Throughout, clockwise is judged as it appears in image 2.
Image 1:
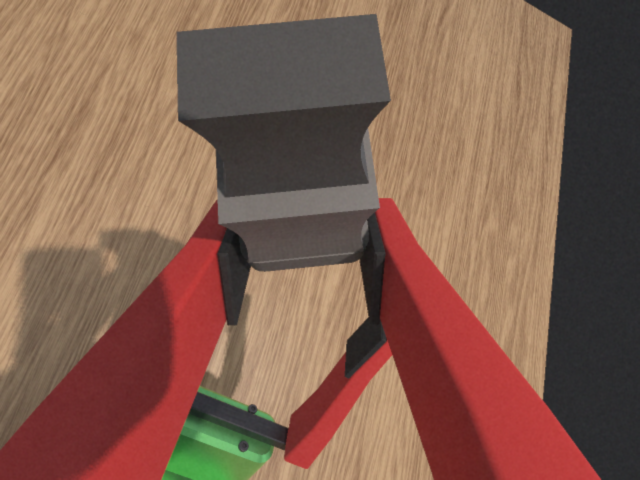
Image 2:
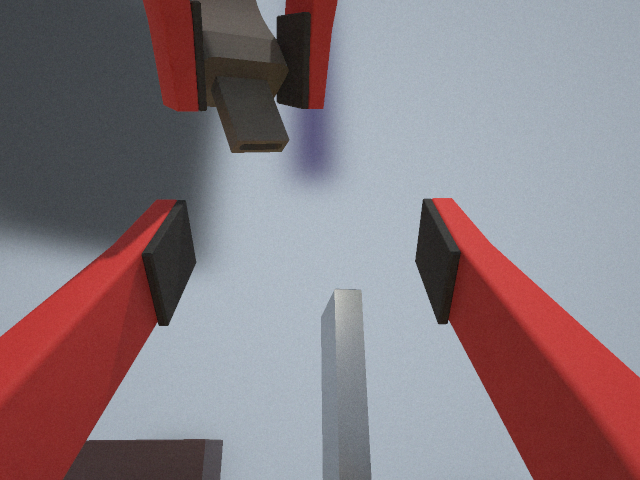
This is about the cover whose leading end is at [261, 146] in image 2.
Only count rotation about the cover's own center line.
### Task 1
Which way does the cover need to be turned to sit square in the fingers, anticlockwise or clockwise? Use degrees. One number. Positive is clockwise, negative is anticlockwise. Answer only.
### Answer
-5
